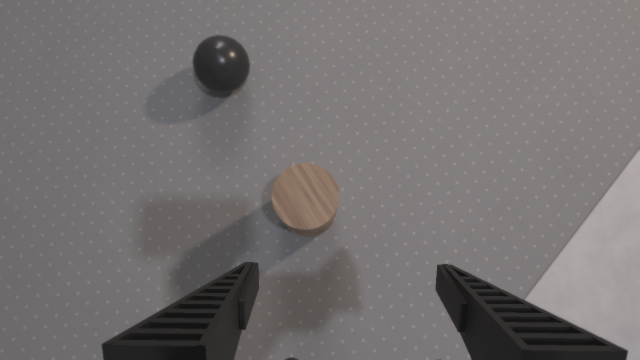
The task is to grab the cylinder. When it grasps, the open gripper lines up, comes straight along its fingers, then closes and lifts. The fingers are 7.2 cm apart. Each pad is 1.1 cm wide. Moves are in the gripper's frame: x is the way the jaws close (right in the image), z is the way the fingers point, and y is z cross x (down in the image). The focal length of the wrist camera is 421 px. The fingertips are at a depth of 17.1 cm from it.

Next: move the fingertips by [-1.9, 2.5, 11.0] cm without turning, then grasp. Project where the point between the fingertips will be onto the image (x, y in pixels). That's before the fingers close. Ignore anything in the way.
[310, 237]

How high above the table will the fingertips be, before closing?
3.5 cm

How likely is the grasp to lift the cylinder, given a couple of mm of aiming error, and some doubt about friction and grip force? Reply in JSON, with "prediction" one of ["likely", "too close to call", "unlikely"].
{"prediction": "unlikely"}
